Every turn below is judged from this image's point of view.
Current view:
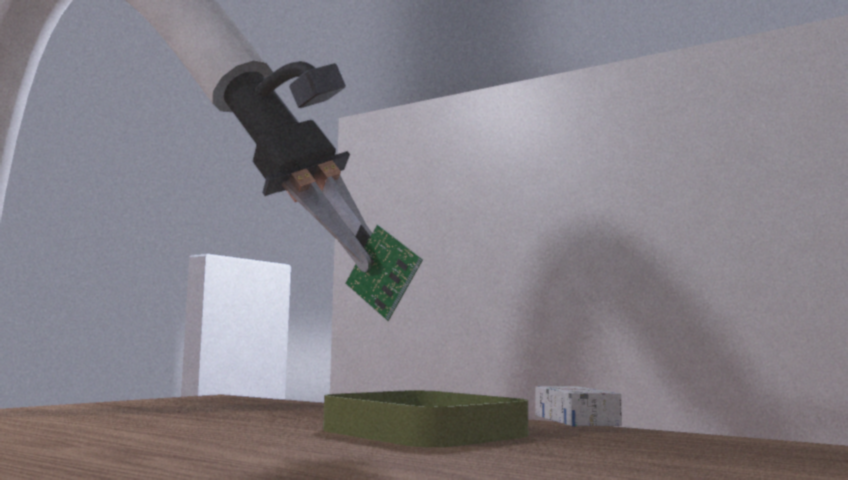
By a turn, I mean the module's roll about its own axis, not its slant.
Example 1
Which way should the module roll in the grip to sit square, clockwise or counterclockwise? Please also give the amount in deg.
counterclockwise, 30°
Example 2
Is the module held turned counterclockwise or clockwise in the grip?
clockwise
